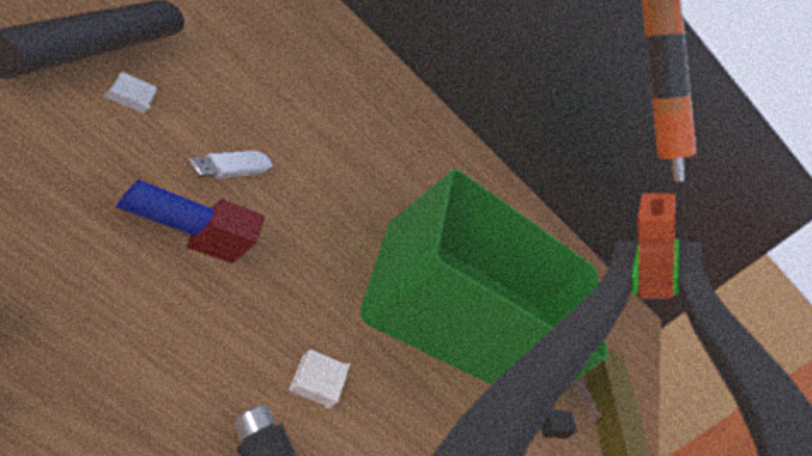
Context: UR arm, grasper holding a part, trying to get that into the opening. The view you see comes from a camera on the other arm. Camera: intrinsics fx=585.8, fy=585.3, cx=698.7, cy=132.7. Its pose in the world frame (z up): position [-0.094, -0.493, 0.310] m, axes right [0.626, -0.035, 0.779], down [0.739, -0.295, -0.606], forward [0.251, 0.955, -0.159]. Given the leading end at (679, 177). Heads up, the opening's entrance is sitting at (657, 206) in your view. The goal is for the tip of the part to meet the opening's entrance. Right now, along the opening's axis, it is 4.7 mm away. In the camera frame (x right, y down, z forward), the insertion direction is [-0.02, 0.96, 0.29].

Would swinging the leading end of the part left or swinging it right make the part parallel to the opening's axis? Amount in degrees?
6° left

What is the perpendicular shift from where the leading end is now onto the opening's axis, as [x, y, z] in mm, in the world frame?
[-3.8, -9.5, -4.5]

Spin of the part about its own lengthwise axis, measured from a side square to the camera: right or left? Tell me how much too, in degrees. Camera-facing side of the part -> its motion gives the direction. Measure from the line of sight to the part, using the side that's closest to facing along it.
2° left

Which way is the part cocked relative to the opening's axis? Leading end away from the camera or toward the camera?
toward

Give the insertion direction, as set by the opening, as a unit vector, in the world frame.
[0.77, 0.00, -0.64]

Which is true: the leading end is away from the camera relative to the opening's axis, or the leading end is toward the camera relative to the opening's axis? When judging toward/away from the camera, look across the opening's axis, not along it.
away

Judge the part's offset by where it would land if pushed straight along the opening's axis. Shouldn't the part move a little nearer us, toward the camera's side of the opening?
Yes

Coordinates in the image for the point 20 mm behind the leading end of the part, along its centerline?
(672, 107)

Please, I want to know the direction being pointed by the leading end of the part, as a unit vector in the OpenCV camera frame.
[0.09, 0.99, 0.13]

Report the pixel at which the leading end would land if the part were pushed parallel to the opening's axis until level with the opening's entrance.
(679, 193)

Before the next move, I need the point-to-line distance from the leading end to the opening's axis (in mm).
11.2

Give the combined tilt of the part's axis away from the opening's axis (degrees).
12
